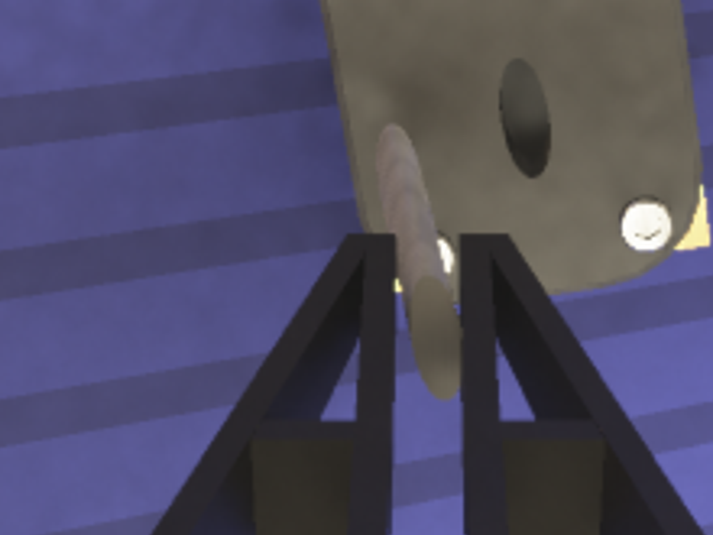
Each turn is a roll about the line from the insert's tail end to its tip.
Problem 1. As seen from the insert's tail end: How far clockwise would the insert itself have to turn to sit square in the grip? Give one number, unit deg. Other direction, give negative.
8

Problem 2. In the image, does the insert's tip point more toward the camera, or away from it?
Away

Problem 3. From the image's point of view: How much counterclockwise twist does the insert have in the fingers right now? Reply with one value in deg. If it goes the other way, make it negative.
8

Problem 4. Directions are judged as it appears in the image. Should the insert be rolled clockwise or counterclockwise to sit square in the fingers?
Clockwise

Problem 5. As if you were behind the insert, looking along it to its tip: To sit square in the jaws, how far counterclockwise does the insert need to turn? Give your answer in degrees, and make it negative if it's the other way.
-8
